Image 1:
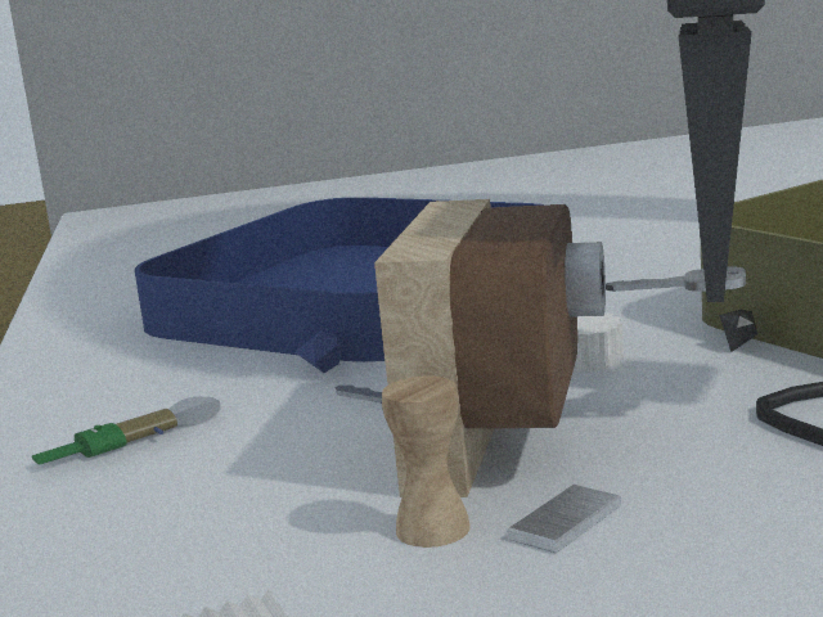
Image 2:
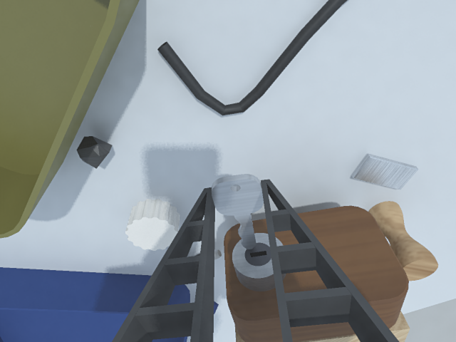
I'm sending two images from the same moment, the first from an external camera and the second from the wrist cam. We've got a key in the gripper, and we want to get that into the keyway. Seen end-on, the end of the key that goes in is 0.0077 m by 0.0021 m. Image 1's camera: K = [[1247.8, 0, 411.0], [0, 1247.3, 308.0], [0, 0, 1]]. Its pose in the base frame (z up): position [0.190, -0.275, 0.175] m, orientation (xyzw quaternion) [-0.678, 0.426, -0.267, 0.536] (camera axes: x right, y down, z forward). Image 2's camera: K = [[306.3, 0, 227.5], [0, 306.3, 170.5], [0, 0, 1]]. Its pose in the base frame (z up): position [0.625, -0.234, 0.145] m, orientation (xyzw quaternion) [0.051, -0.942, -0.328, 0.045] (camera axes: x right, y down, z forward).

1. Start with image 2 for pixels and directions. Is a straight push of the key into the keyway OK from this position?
No. Swing the key's tail end 2° away from the viewer, pivoting on its tip. Turn it 2° anticlockwise, as seen from its tail end. Move the key 4 mm to the right and 4 mm toward the viewer. Then push it straight in.
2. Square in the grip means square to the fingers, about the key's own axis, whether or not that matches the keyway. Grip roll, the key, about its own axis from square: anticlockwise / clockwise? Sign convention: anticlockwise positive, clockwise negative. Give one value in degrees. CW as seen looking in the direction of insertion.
0
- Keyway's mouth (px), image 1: (602, 278)
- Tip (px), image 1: (606, 286)
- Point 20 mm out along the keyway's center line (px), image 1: (659, 276)
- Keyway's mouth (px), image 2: (258, 254)
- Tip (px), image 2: (249, 247)
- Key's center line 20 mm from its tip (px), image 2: (243, 222)
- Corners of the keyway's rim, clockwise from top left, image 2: (250, 253), (266, 250), (266, 254), (250, 257)
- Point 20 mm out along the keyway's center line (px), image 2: (253, 227)
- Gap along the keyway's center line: 1 mm
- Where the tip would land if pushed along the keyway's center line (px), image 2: (249, 248)
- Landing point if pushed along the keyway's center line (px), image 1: (603, 286)
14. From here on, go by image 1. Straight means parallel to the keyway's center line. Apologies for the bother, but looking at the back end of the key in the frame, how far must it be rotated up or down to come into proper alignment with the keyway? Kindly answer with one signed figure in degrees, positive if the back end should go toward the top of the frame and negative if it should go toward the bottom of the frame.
-2°
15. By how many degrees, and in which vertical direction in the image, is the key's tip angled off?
2° down
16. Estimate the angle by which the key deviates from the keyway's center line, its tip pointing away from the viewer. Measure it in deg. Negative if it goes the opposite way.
+1
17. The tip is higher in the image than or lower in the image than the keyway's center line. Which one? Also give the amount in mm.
3 mm lower
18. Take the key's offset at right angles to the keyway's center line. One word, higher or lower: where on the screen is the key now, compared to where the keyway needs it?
lower
